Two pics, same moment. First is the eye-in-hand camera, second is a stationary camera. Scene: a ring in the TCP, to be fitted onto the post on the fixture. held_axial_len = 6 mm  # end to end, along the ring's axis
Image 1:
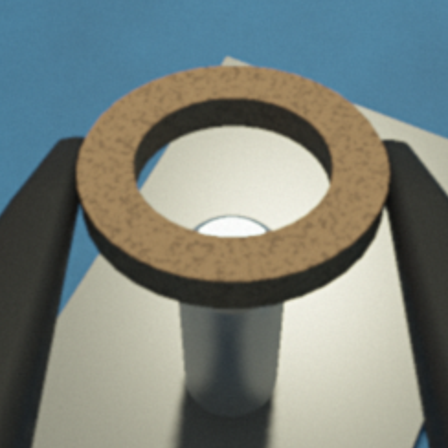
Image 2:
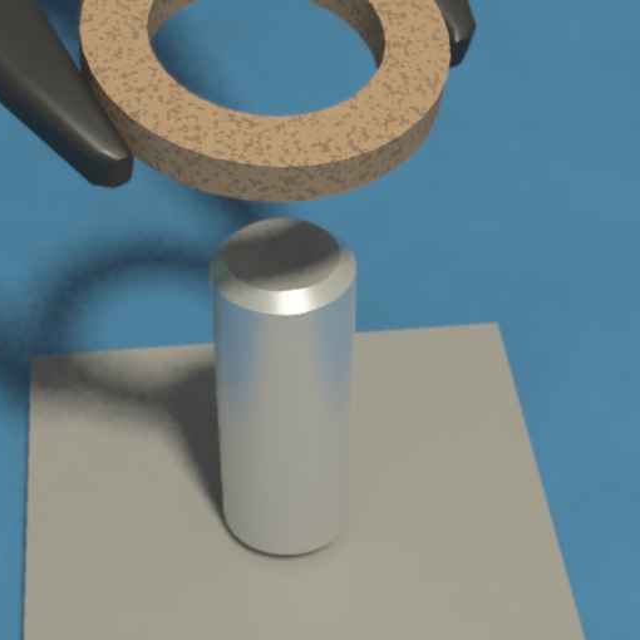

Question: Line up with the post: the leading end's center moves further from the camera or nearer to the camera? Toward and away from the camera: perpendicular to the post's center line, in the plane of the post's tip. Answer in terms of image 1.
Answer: further
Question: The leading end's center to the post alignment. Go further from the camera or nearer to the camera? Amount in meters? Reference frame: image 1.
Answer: further, 0.0037 m
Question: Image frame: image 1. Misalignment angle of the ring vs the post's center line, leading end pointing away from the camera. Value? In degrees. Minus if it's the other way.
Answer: -12
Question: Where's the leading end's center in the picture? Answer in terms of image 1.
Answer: (233, 191)
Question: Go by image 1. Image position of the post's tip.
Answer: (232, 256)
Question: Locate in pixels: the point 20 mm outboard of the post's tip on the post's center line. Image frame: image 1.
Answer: (232, 190)
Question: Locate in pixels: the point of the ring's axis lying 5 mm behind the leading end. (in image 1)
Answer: (233, 166)
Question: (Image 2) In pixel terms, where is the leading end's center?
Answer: (262, 69)
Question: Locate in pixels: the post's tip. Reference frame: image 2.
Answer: (282, 254)
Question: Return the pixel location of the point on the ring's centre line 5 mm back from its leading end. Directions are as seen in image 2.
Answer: (266, 37)
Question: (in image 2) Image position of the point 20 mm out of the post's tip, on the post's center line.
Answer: (279, 123)
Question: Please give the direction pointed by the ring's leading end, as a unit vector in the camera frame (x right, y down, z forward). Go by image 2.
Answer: [-0.10, 0.60, 0.80]
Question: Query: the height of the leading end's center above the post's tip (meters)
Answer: 0.0255 m
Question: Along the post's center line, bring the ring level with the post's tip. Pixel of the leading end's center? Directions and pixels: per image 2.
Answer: (267, 239)
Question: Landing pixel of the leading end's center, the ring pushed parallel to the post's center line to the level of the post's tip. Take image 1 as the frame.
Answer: (232, 276)
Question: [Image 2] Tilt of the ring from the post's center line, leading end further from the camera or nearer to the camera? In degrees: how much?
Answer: further, 10°
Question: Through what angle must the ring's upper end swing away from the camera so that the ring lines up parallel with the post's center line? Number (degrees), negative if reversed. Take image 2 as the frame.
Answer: 10
